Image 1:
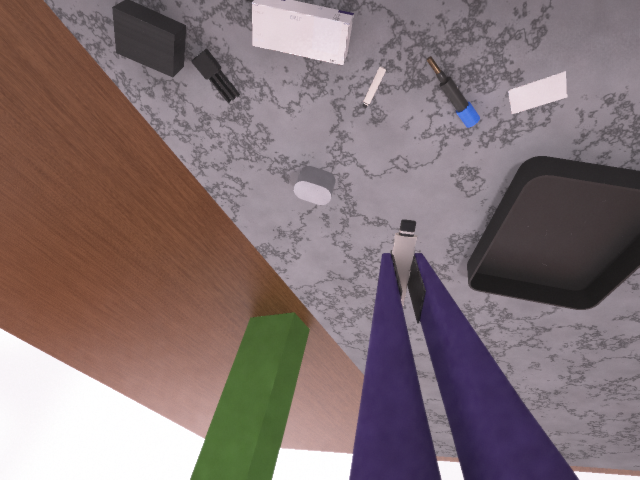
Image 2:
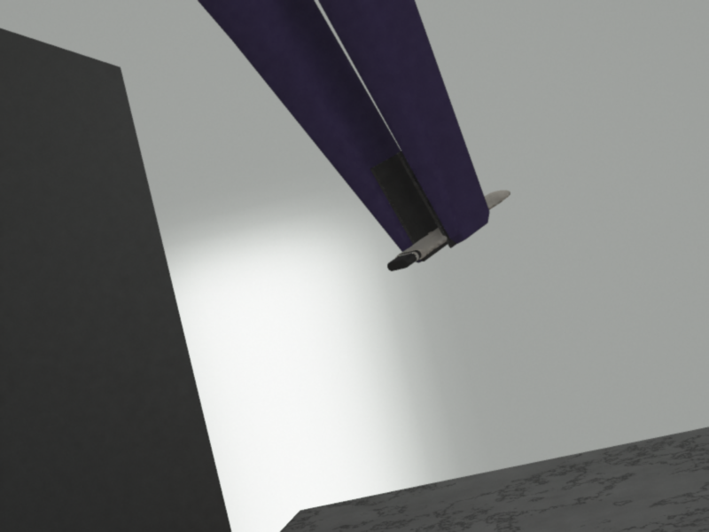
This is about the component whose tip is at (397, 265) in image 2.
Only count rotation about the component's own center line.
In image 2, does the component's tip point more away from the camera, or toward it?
toward
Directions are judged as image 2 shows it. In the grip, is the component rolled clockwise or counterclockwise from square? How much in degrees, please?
11° clockwise
